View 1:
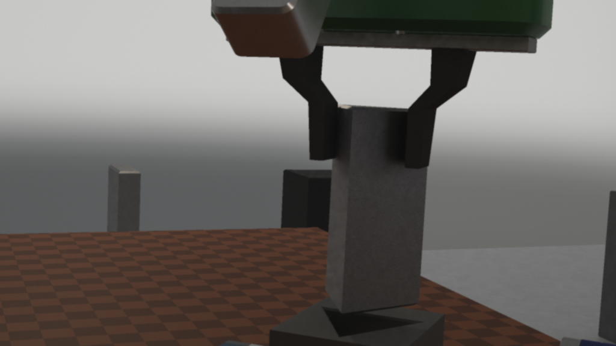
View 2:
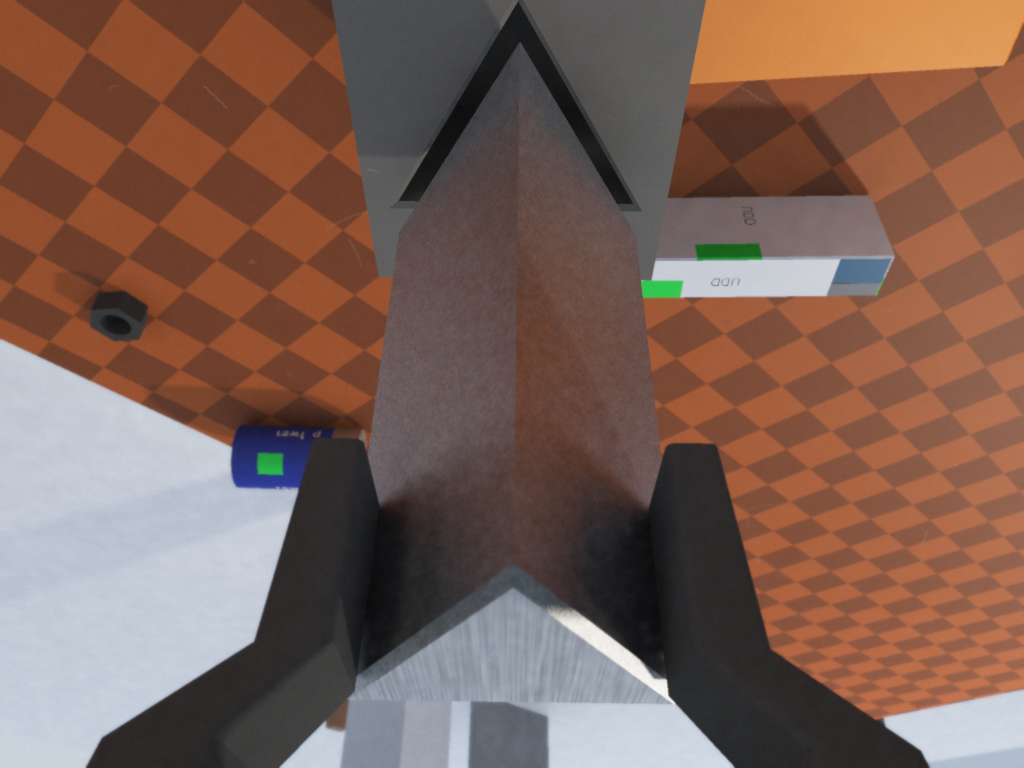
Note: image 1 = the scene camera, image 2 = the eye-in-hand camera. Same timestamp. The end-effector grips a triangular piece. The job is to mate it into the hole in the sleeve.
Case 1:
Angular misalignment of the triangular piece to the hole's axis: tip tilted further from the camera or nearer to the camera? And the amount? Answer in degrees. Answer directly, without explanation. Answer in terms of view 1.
Nearer, 1 deg
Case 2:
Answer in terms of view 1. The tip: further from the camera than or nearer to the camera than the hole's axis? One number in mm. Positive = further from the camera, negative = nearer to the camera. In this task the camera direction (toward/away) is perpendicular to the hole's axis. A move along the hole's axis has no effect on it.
0.2
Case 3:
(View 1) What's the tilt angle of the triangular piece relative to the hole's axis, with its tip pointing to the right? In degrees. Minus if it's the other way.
0
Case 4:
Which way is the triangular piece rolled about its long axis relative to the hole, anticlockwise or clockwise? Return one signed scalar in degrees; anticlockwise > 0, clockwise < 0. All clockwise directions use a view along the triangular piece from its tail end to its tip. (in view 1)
0
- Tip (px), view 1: [361, 304]
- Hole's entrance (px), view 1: [361, 321]
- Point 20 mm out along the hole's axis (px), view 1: [363, 275]
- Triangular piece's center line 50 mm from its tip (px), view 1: [368, 188]
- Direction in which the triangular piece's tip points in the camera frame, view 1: [-0.05, 0.99, 0.09]
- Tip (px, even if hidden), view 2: [518, 174]
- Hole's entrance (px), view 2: [516, 148]
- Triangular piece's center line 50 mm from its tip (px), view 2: [515, 411]
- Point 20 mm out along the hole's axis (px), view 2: [515, 222]
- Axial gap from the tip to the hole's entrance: 7.5 mm
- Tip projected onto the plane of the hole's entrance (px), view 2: [518, 148]
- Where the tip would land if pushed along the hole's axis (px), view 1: [360, 321]
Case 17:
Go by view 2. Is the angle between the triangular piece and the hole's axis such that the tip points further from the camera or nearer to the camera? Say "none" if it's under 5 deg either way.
none
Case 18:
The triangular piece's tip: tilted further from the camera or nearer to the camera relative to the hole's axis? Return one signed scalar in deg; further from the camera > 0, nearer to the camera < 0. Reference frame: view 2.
-1
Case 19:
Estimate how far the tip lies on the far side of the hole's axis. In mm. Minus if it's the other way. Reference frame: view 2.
0.0
